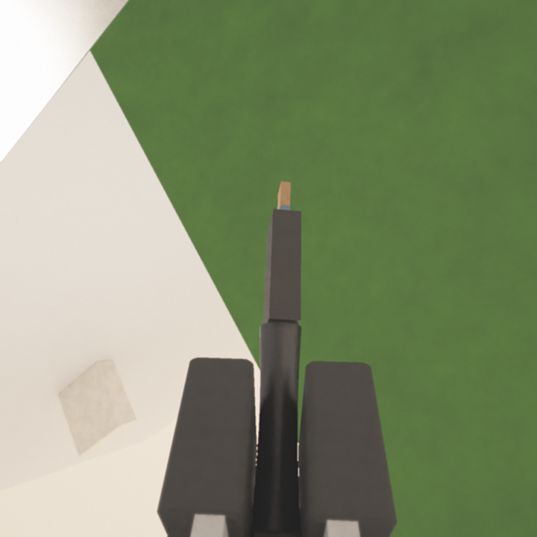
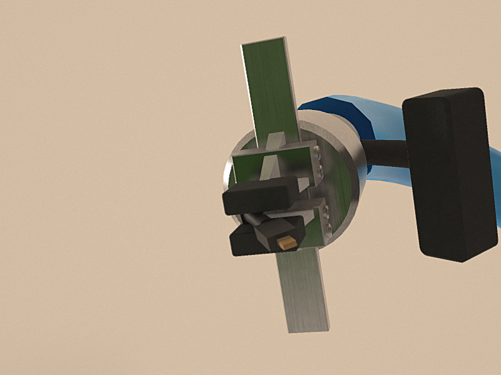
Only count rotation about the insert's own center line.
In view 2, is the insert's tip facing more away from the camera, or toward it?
Toward
